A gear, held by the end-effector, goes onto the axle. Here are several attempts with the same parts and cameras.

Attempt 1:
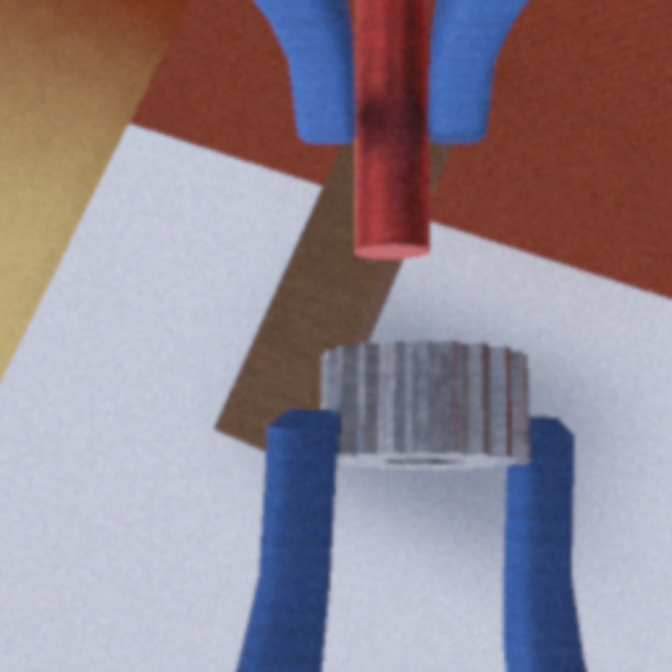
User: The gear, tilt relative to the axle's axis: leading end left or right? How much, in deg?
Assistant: 1 degree right
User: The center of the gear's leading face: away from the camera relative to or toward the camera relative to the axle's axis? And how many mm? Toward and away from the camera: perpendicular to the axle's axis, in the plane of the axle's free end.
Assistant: 1 mm away

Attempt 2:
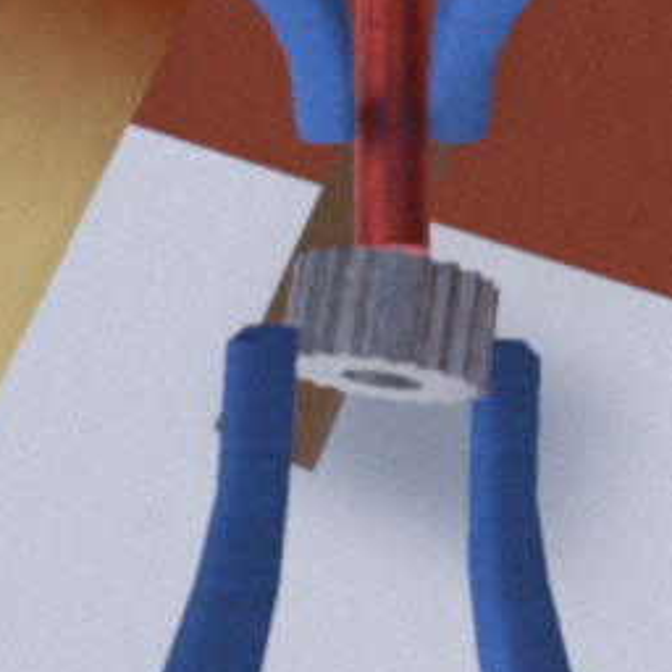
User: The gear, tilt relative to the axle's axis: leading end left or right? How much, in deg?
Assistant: 9 degrees right
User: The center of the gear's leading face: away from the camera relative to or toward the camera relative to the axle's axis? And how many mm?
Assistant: 2 mm toward

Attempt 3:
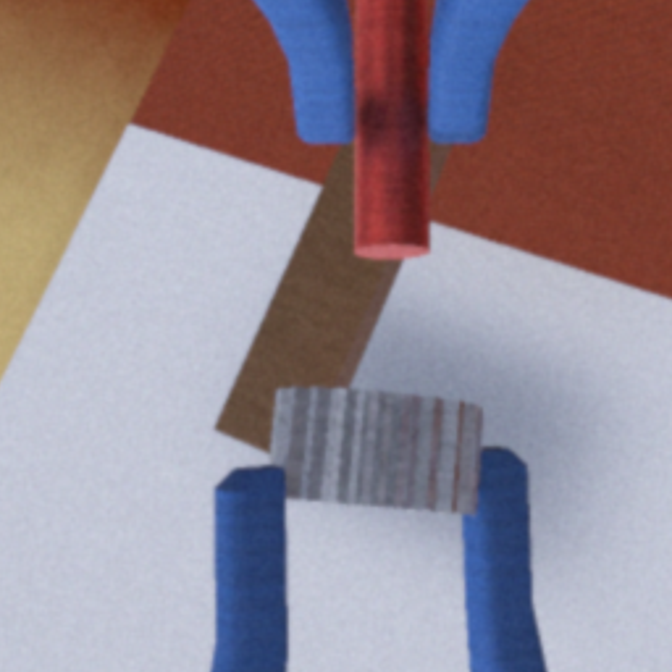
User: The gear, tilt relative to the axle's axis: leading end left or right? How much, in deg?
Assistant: 5 degrees right
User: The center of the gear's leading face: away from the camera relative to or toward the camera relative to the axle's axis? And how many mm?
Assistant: 1 mm away

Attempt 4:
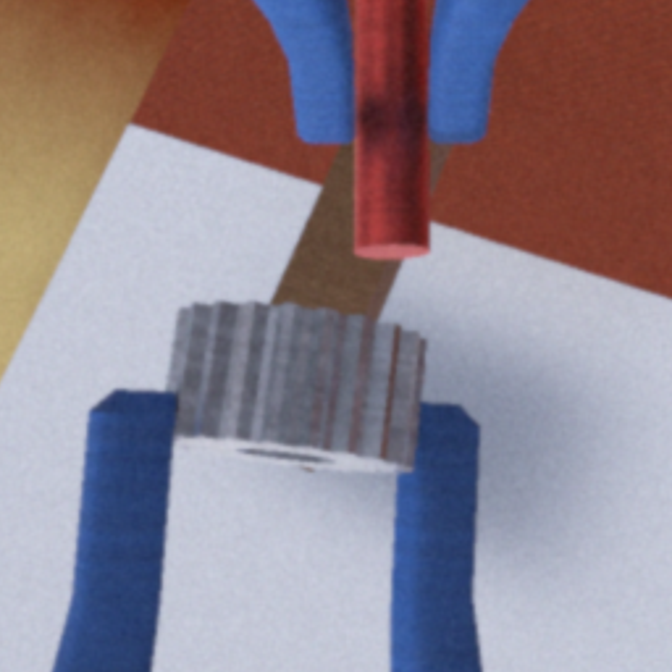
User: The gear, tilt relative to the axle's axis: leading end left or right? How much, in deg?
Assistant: 7 degrees right
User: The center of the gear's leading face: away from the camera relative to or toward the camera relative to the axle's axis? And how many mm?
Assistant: 29 mm toward

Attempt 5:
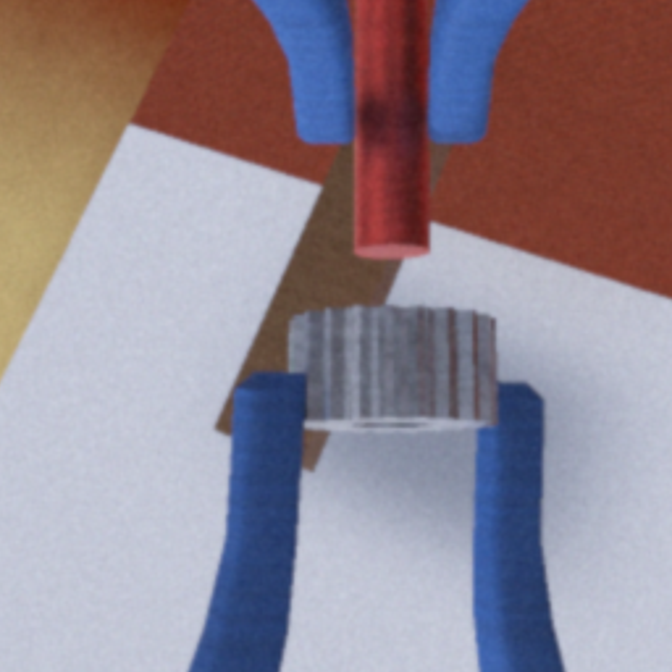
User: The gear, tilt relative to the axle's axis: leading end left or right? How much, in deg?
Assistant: 0 degrees
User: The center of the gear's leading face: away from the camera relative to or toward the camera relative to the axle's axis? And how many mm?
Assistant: 0 mm

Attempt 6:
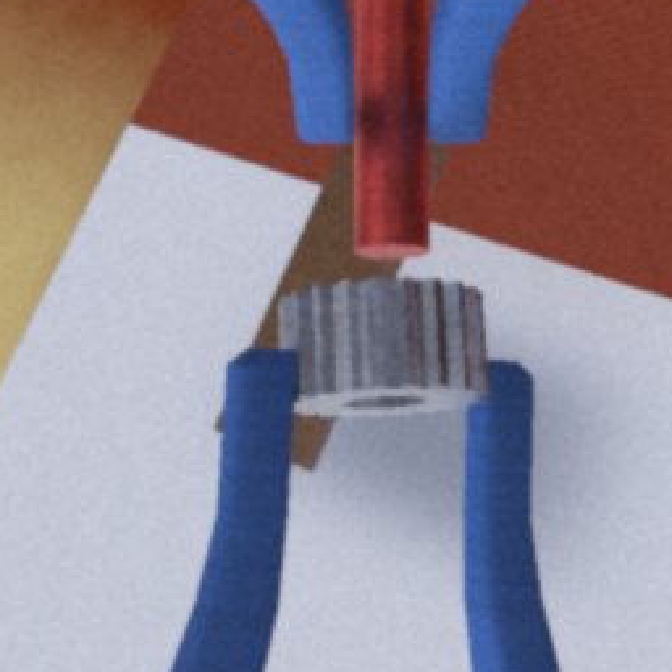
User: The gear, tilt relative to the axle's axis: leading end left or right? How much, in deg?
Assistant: 3 degrees left
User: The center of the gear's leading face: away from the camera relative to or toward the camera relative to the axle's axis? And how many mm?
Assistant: 1 mm away

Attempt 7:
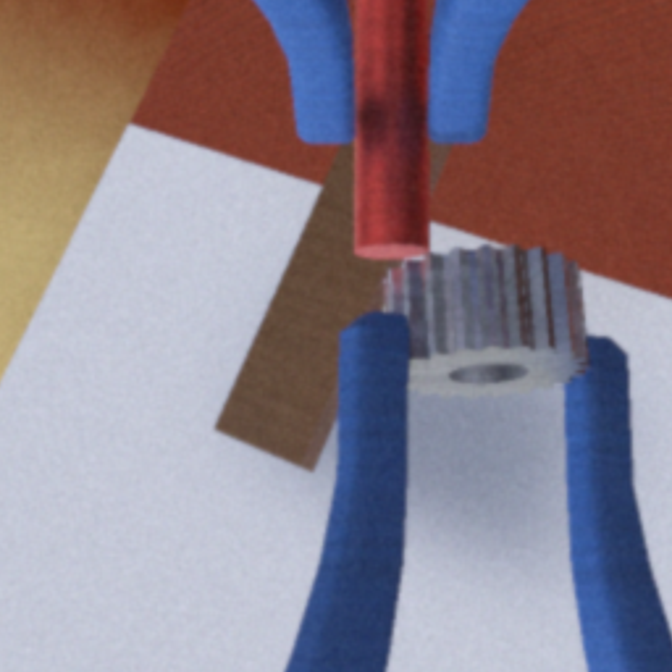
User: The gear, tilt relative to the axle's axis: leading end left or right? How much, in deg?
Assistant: 2 degrees left
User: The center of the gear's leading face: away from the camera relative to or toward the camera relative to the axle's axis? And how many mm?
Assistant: 7 mm away

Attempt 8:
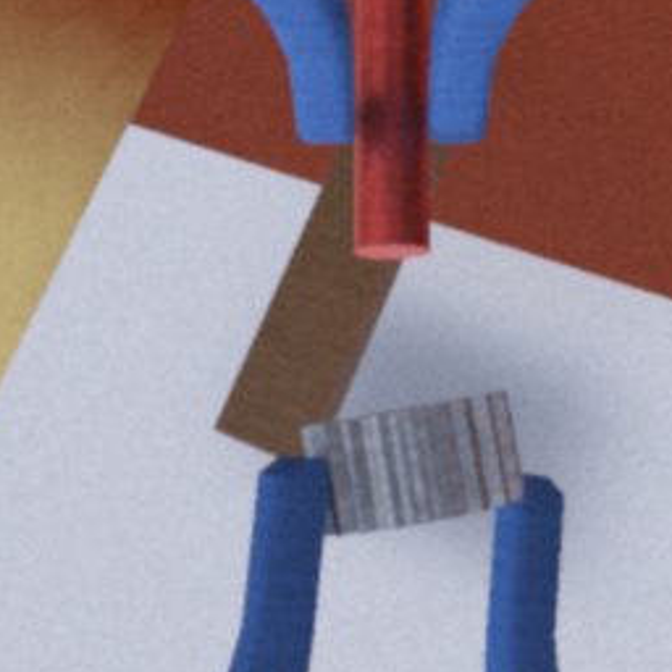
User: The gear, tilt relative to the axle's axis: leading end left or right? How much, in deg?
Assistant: 10 degrees left
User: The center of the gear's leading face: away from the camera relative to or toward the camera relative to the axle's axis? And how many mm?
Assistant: 2 mm away
